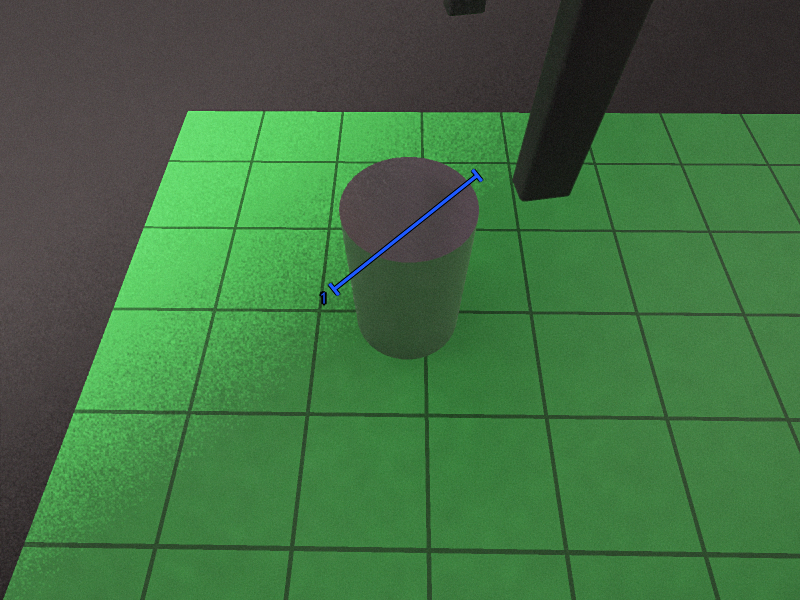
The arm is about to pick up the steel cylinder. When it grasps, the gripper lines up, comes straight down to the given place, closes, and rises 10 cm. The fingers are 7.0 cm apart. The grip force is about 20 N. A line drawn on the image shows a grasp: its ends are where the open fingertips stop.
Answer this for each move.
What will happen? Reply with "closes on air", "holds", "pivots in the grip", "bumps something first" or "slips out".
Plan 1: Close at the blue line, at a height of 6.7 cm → holds
